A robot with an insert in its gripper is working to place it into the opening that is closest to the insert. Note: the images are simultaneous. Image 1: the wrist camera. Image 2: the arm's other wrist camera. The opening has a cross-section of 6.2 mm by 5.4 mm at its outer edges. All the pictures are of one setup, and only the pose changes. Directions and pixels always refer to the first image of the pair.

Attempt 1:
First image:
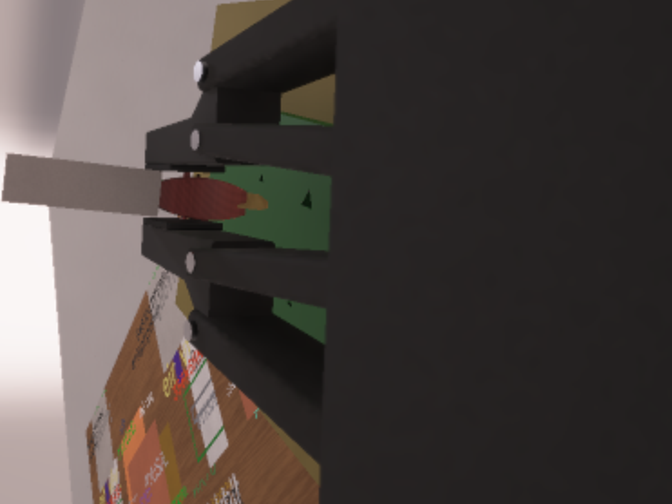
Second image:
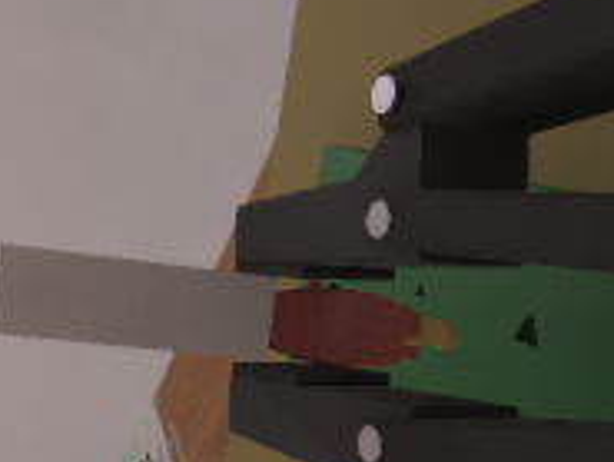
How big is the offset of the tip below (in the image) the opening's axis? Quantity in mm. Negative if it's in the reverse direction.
+2
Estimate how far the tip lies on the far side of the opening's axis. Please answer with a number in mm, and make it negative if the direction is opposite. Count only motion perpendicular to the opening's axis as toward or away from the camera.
+2
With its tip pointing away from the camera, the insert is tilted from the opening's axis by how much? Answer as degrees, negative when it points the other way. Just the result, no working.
-5

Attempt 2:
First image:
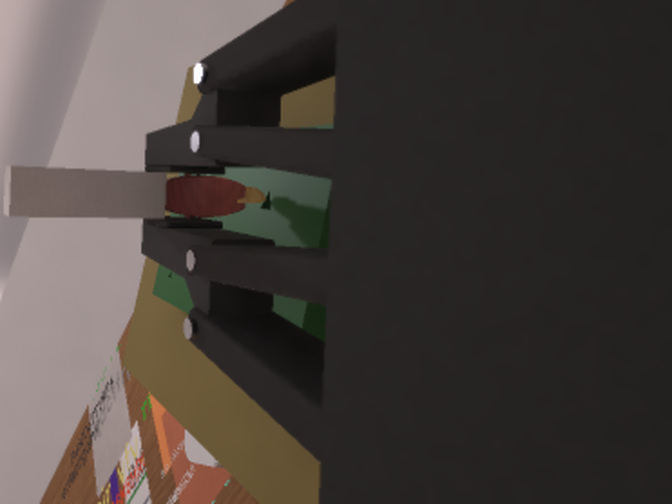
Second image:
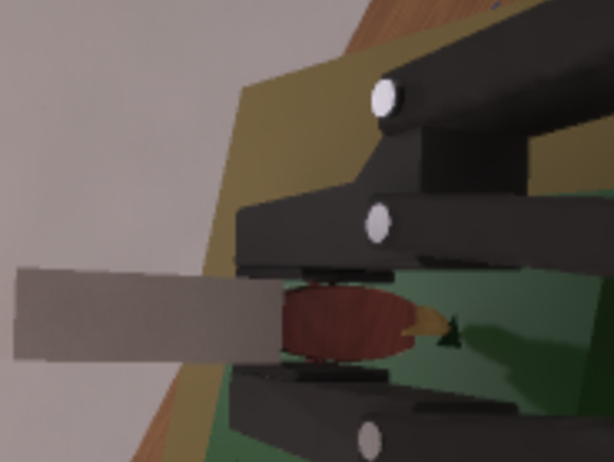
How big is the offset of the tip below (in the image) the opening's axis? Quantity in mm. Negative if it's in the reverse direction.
-1
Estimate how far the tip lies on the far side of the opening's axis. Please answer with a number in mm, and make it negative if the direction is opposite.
0
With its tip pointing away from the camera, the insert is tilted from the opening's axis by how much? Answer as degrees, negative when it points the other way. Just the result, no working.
+2

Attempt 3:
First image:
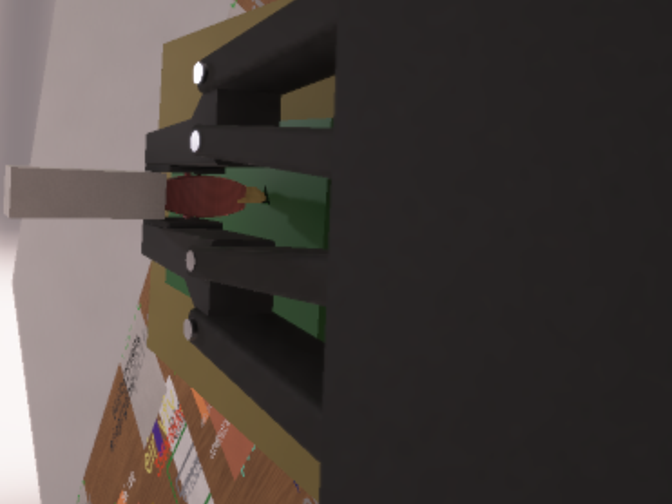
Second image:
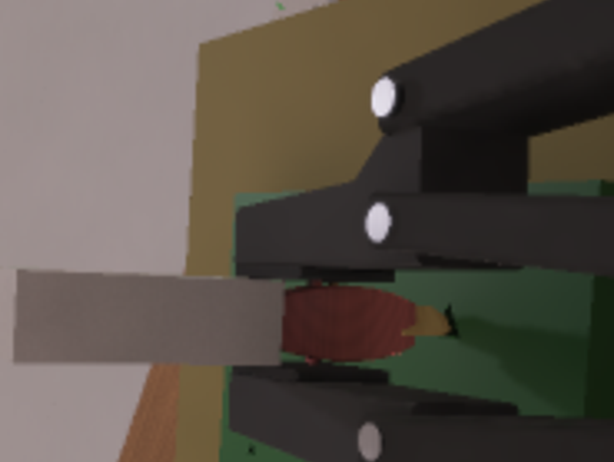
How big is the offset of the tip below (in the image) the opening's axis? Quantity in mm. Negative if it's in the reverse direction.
0
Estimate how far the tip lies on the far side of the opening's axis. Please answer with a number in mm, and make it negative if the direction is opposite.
0
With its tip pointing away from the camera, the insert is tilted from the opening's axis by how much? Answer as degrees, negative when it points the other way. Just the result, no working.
0

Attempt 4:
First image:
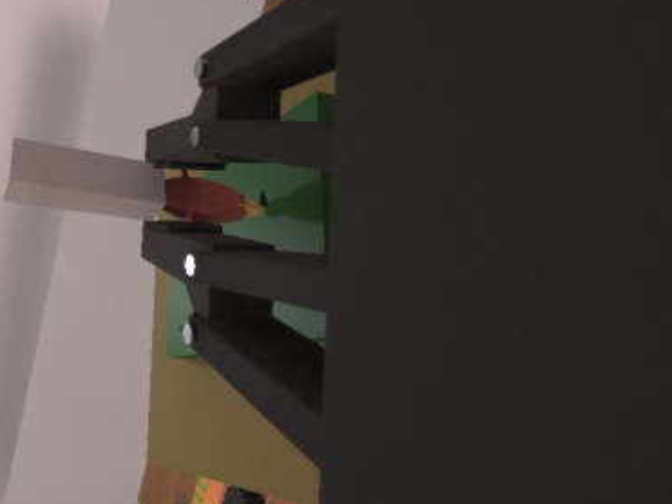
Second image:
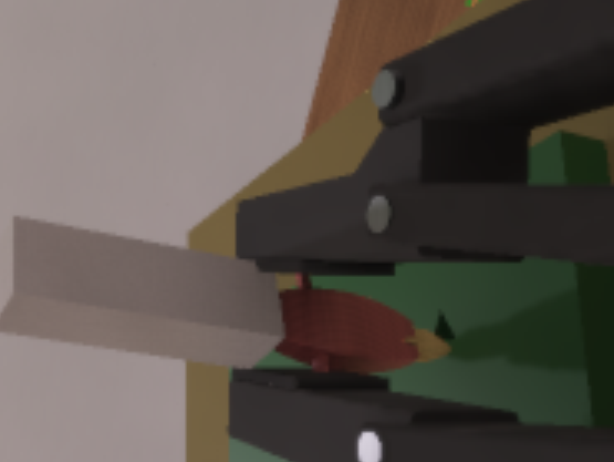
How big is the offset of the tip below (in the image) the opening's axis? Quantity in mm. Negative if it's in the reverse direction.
+3
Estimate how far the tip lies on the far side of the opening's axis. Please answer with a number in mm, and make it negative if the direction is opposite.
-2
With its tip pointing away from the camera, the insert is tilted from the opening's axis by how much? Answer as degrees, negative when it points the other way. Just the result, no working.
0

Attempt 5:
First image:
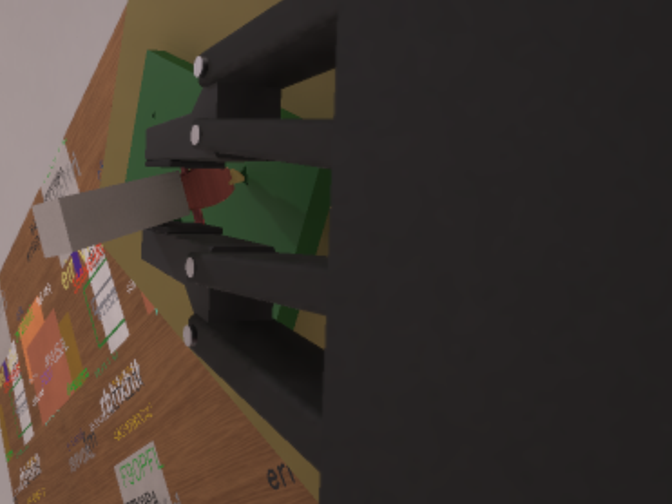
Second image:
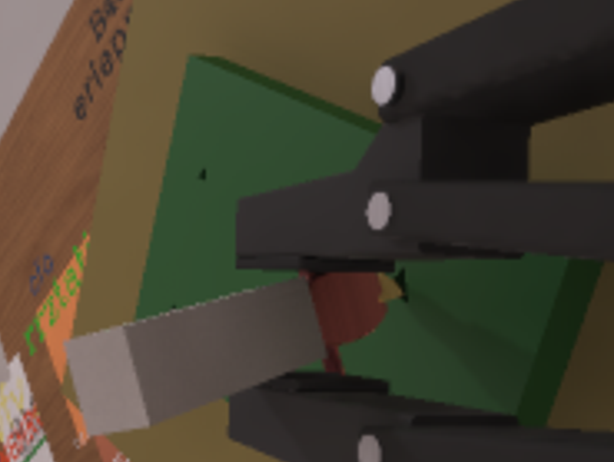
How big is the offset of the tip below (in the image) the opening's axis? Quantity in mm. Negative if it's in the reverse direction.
0
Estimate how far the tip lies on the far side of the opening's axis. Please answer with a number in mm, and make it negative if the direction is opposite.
0
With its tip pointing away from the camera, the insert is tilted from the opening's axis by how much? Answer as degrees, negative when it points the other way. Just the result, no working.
+16

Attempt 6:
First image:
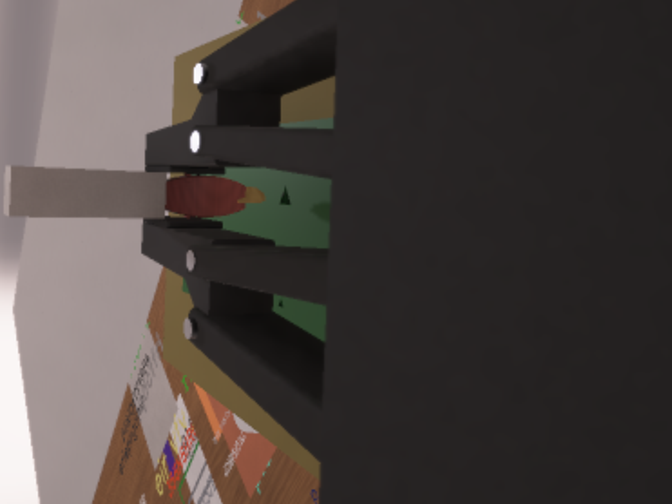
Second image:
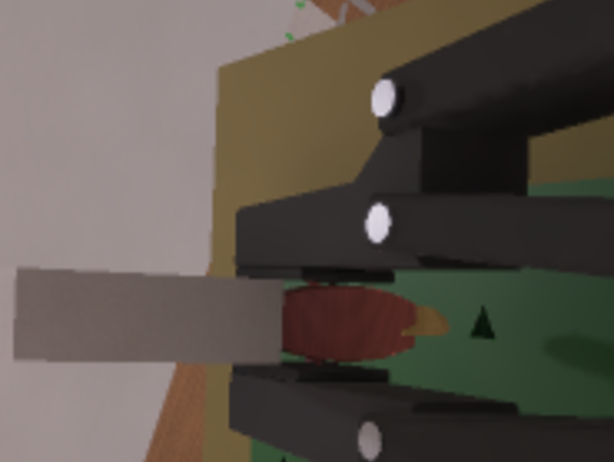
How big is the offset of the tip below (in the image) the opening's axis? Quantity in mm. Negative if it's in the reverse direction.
0
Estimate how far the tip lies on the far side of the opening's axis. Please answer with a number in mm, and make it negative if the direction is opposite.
0
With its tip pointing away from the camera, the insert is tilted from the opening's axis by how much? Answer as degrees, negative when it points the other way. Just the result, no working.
0
